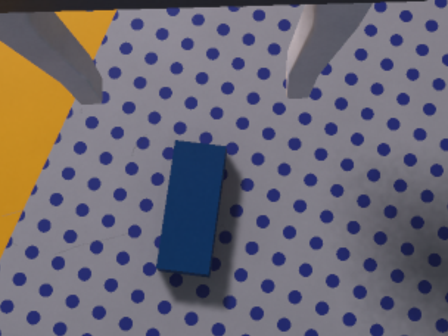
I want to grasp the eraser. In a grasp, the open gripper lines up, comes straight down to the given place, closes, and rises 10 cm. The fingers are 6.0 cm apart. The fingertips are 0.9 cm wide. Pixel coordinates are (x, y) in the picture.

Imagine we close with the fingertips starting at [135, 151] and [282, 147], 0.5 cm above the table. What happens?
It's held firmly, and lifts cleanly.
